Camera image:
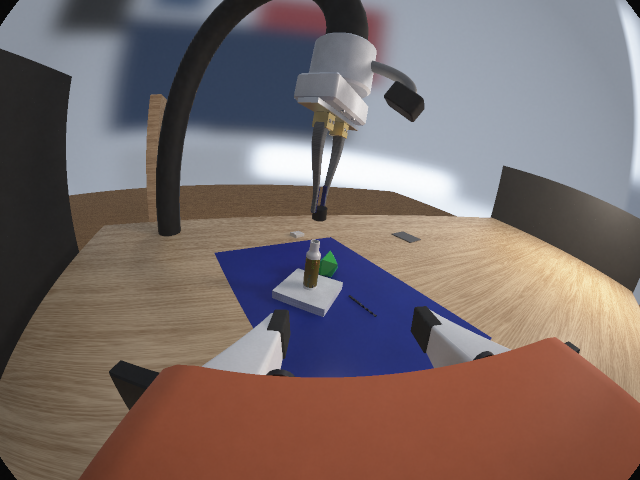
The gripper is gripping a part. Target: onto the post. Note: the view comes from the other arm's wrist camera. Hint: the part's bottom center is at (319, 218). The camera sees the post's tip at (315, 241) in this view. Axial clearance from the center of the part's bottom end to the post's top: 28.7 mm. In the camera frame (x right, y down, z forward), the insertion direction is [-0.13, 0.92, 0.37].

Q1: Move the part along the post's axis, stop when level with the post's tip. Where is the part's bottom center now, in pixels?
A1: (316, 241)
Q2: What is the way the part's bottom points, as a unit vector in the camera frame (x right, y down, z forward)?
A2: [-0.08, 0.88, 0.47]
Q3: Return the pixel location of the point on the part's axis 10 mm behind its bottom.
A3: (319, 210)
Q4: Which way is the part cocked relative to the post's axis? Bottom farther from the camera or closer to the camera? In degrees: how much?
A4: farther, 7°
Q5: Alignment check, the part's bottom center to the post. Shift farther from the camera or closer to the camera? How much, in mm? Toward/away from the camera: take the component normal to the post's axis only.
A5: Can't tell exactly from this view: probably between 9.0 mm closer and 5.0 mm farther. A closer look or another angle would help.
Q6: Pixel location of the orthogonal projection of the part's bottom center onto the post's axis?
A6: (318, 218)
